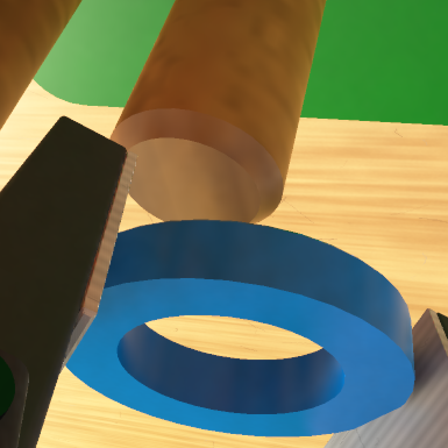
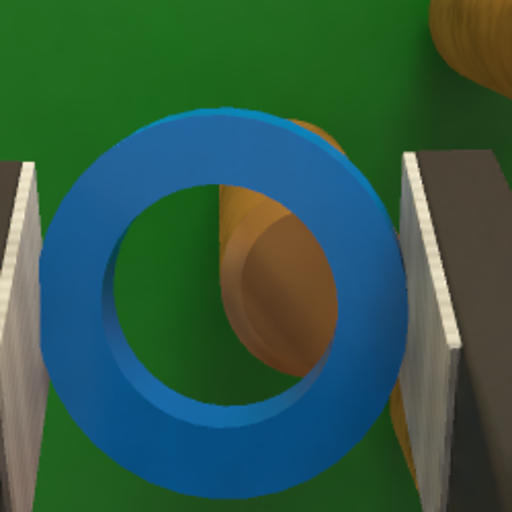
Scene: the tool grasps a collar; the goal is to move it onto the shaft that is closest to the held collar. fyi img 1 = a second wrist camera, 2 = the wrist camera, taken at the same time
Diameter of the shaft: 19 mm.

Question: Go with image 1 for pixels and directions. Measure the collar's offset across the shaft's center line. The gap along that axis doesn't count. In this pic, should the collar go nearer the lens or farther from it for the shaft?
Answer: Nearer
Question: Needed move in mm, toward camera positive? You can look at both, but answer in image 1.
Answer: 5 mm
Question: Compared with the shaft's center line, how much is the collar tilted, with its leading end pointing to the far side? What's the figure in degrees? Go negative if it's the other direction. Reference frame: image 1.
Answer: -2
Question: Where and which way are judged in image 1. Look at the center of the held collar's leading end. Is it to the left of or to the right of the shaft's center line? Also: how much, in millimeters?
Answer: 8 mm right
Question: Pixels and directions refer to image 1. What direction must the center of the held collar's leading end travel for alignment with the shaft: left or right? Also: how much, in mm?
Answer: 8 mm left
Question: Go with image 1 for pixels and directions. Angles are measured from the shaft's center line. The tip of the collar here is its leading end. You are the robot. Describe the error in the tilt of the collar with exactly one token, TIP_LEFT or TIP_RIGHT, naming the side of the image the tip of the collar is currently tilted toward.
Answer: TIP_LEFT
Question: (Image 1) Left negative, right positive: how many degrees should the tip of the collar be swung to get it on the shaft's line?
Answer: 7°
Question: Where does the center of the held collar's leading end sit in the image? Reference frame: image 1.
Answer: (235, 312)
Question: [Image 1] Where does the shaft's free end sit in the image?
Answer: (188, 187)
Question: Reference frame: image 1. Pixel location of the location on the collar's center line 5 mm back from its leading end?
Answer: (229, 365)
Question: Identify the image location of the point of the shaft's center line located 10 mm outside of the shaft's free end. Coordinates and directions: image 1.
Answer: (159, 274)
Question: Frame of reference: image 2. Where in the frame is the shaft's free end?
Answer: (317, 286)
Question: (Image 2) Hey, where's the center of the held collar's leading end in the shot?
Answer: (225, 289)
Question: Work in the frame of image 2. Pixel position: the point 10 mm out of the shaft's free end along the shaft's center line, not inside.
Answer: (325, 313)
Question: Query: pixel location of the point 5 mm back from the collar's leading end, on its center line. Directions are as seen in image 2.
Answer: (218, 304)
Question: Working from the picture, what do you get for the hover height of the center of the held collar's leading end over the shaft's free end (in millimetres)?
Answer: 9
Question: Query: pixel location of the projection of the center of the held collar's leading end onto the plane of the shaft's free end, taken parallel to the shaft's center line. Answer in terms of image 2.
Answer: (225, 266)
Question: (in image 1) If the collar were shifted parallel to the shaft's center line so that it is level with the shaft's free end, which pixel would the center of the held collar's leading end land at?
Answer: (254, 235)
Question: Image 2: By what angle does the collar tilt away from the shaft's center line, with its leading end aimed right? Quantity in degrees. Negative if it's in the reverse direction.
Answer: 8
